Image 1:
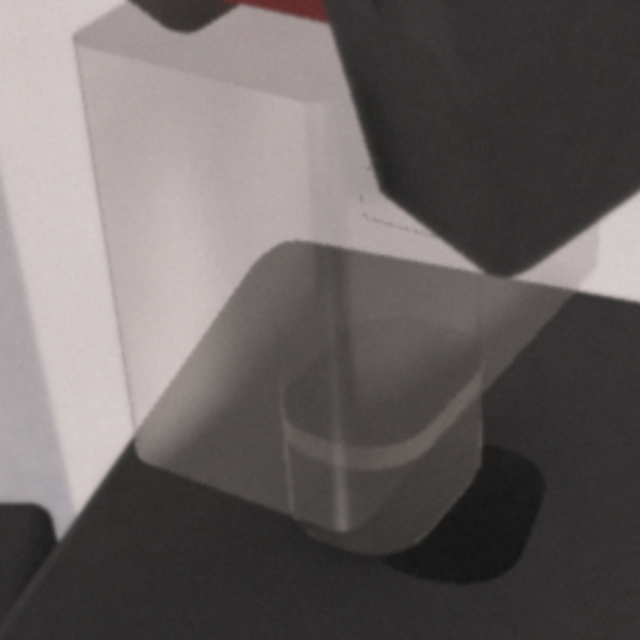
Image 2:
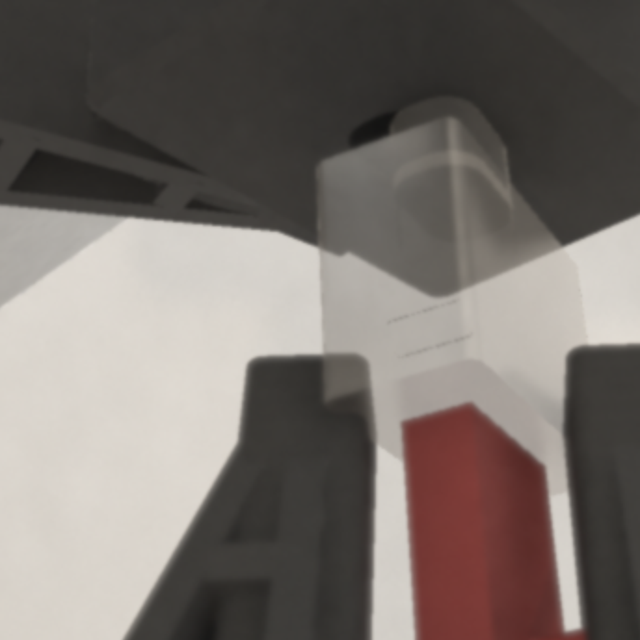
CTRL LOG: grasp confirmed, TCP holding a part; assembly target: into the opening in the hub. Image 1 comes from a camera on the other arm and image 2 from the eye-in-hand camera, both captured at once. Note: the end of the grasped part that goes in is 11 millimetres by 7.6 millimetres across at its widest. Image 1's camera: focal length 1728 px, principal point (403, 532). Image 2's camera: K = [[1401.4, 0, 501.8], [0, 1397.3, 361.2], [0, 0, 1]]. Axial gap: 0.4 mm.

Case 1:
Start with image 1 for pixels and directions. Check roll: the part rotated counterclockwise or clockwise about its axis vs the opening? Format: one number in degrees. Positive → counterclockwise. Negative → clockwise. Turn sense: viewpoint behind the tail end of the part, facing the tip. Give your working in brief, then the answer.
Across its tip, its midline runs from (327, 467) to (448, 509)
Matched to the opening, that would run from (321, 476) to (455, 499)
So it's rolled about 13° clockwise
Answer: -13
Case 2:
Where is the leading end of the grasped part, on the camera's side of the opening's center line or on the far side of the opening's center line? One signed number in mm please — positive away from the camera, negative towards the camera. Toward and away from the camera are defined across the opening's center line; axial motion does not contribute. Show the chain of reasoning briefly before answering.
Image 1: tip at (387, 487), opening at (458, 508)
Image 2: tip at (448, 136), opening at (412, 150)
Let g be the gap along the axis, d the offset away from image 1's camera, and s the offset to the right in image 1
s ≈ -3.7 mm
In image 1 it looks 0.9 mm out along the axis: 0.77 g + 0.64 d + 0.02 s = 0.9
In image 2 it looks 3.0 mm across the axis (right is positive): 0.81 d - 0.59 s = 3.0
Solving: g = 0.4 mm, d = 1.0 mm
Answer: 1.0
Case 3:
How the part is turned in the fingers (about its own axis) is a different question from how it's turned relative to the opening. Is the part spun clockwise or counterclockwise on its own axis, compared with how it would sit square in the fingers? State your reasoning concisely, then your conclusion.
Across its tip, its midline runs from (327, 467) to (448, 509)
Square in the fingers, that would run from (348, 453) to (428, 523)
So it's rolled about 24° counterclockwise
Answer: Counterclockwise
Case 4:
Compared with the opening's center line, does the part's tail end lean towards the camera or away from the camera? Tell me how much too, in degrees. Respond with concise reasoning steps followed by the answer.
Tip at (387, 487)
10 mm back along its center line: (381, 324)
If it were straight, that would be at (390, 325)
The difference has a component of 0.5 px away from the camera
At about 11.8 px/mm, that's 0.5 / 11.8 = 0.0 mm
Its tail end leans asin(0.0 / 10) = 0° that way
Answer: 0°
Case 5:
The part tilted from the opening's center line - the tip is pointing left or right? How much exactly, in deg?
Right, 3°
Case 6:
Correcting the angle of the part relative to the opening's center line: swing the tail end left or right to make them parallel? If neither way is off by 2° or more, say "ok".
Right
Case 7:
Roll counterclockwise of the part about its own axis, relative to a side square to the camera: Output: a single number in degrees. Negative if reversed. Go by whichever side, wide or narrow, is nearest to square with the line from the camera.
-32
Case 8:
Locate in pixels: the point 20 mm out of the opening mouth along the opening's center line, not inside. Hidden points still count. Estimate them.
(477, 157)
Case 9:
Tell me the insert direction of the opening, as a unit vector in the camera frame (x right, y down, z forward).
[-0.02, 0.76, 0.65]
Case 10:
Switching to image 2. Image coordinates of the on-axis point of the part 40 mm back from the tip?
(490, 598)
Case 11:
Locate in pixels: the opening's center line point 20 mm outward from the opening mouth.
(421, 362)
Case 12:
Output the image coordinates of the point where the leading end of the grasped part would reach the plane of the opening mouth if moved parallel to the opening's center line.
(448, 132)
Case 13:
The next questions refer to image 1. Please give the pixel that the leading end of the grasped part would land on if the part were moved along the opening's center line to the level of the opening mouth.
(387, 492)
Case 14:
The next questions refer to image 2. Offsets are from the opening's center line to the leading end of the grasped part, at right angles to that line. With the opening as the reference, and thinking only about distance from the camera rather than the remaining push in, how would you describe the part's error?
Closer to the camera than the target
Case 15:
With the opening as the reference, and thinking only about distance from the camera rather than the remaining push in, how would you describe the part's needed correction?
Further from the camera
